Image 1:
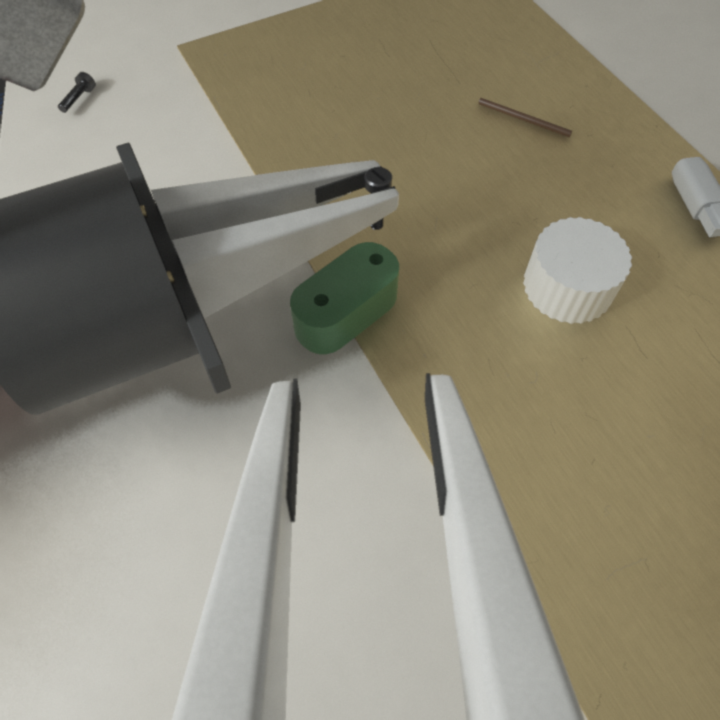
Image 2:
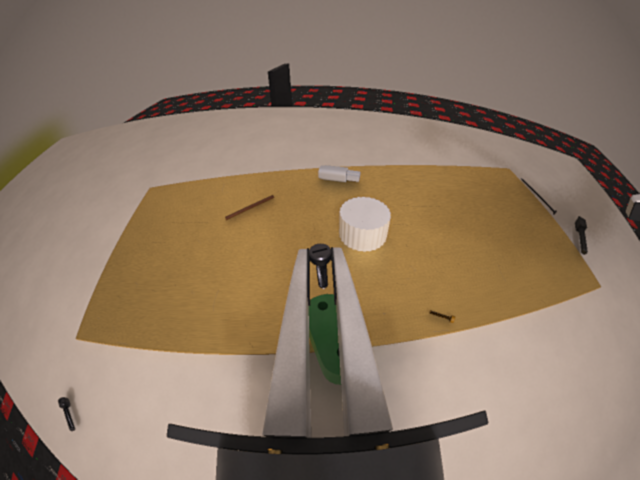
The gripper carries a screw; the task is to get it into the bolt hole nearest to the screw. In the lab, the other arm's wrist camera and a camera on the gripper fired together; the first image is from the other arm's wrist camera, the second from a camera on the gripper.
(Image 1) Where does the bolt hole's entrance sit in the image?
x=376, y=259

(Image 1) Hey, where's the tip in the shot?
x=376, y=225

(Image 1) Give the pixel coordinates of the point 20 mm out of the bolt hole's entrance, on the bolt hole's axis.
x=377, y=231

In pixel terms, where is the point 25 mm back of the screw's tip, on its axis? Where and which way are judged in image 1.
x=378, y=182

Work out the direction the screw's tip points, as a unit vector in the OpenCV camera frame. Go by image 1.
[0.00, 0.53, 0.85]

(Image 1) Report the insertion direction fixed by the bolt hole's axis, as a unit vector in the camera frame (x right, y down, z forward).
[0.00, 0.49, 0.87]

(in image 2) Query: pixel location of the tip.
x=323, y=284

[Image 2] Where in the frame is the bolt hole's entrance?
x=322, y=305

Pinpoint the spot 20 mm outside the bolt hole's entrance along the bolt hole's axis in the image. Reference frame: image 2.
x=322, y=288

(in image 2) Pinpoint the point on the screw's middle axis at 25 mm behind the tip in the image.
x=320, y=255

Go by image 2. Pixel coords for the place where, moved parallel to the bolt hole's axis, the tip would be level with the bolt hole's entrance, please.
x=323, y=306

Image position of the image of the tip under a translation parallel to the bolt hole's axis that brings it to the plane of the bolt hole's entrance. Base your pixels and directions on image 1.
x=375, y=260

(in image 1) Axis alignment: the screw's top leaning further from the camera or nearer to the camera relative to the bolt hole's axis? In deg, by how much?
Further, 3°

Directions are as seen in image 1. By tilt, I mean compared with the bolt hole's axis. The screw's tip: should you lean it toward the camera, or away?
away

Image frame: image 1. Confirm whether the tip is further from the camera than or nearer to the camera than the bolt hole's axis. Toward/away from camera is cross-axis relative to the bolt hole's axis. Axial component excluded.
Nearer

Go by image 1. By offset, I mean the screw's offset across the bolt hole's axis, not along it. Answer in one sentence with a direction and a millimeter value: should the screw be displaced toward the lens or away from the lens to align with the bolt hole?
It should be displaced 1.0 mm away from the lens.

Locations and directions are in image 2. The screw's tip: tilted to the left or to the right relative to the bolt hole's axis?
Right
